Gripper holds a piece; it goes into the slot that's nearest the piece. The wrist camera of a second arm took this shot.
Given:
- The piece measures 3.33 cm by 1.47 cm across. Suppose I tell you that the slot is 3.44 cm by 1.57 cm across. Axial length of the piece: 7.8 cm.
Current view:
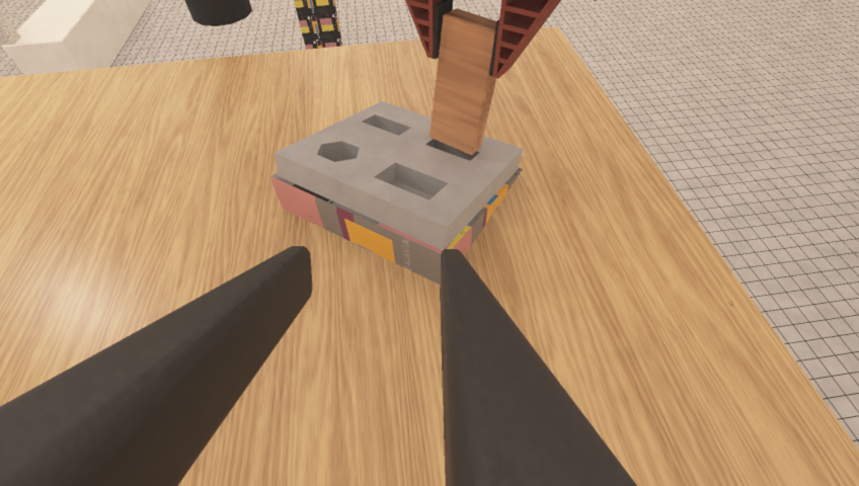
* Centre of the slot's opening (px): x=452, y=148
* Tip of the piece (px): x=455, y=142
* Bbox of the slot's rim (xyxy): [425, 136, 480, 161]
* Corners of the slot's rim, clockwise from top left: x=425, y=144, x=436, y=136, x=480, y=152, x=470, y=161
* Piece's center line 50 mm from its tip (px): x=467, y=69
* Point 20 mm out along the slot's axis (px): x=456, y=120
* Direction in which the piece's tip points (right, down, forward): [-0.10, 0.68, 0.72]
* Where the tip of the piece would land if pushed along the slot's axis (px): x=454, y=146
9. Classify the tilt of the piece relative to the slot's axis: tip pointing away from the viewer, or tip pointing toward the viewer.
Away
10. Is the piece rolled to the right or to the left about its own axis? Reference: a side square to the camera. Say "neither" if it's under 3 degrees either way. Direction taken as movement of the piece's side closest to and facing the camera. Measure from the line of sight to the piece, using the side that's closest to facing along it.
Left
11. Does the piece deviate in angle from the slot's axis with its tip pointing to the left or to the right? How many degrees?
Left, 1 degree
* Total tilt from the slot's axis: 7 degrees
